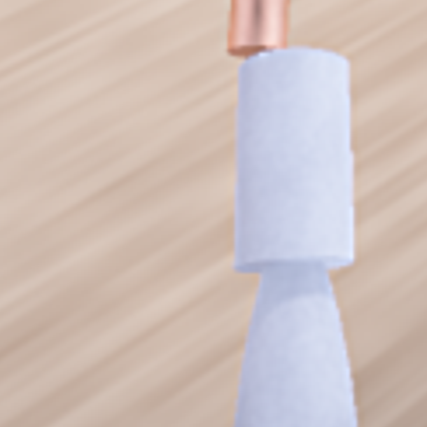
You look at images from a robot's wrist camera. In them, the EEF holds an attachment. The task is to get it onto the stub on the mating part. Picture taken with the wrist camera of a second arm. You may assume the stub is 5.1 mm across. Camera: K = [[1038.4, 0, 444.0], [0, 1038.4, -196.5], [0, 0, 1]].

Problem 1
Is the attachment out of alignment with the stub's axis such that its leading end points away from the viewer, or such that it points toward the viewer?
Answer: away

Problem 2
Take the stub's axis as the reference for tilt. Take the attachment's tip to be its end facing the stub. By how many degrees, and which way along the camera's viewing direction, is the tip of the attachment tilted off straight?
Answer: 4.8° away from the camera

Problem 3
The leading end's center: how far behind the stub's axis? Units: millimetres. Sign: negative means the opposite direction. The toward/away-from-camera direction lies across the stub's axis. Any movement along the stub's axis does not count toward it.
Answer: +1.2

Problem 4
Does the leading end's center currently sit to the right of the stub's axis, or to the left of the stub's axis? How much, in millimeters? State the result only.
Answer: right, 3.2 mm

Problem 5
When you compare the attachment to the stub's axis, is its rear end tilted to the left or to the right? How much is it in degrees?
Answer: right, 3.5°

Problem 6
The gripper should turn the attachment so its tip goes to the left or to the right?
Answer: So the tip goes to the right.
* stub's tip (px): (256, 52)
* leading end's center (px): (293, 63)
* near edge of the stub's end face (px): (256, 45)
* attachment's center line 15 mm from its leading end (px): (294, 250)
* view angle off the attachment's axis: 73.1°
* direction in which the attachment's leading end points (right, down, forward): [-0.08, -0.86, 0.51]

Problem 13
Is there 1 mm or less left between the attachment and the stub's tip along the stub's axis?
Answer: yes
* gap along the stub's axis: 0.6 mm
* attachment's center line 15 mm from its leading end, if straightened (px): (282, 252)
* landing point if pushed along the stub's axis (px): (293, 56)
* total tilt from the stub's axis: 5.9°
